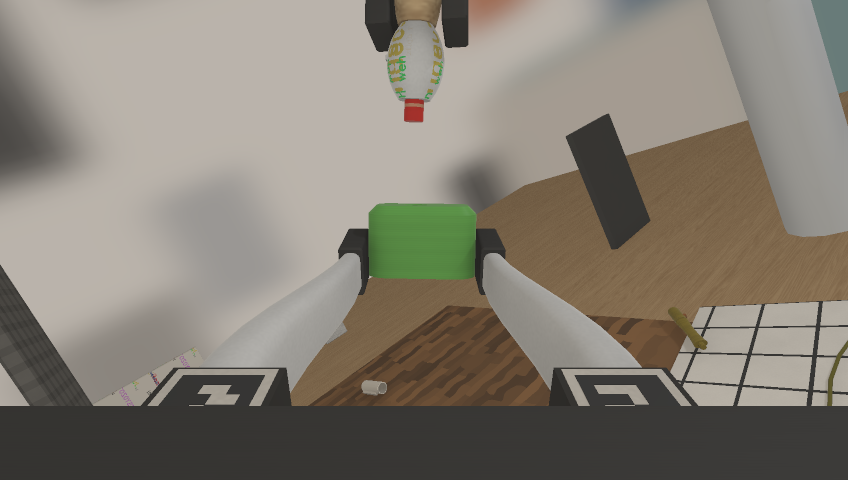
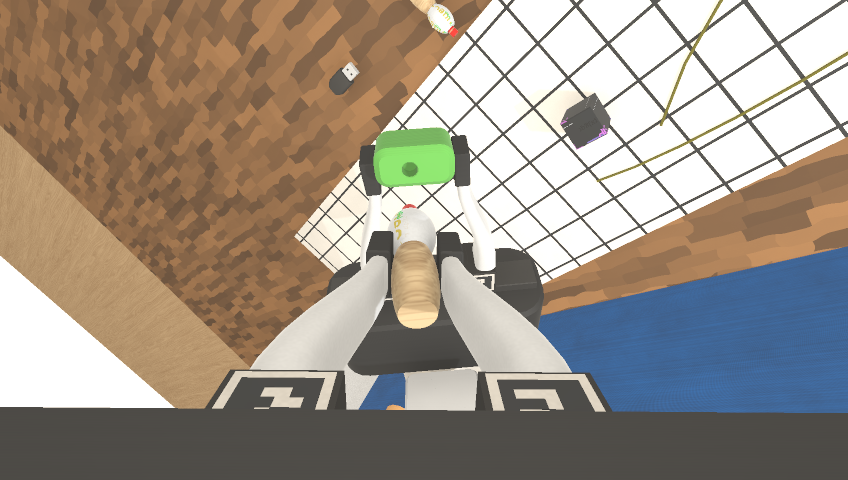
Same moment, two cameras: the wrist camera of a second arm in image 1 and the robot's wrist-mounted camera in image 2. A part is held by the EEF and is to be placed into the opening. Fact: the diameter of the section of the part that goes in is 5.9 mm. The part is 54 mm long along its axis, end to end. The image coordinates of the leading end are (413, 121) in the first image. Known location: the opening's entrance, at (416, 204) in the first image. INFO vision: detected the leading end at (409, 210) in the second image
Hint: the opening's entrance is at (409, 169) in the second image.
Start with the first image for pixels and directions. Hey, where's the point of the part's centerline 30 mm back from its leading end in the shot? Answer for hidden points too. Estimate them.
(417, 14)
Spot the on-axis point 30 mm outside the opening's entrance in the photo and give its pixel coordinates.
(416, 108)
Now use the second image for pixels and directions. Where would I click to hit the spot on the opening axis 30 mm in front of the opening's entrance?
(410, 205)
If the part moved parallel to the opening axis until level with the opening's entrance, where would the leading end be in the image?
(409, 179)
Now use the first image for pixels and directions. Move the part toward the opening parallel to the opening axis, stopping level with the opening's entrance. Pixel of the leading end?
(413, 205)
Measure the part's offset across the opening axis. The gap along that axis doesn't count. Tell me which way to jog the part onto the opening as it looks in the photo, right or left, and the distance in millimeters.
Right, 0.9 millimeters
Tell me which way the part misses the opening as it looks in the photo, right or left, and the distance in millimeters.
Left, 0.9 millimeters
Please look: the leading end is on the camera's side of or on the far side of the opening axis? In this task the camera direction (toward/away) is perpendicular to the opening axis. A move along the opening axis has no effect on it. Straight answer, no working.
camera's side
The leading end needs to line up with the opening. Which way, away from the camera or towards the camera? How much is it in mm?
away, 4.5 mm
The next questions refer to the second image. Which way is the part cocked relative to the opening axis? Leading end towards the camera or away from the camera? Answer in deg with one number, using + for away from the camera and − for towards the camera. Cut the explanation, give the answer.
-1
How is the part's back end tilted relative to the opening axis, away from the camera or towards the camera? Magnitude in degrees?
away, 1°
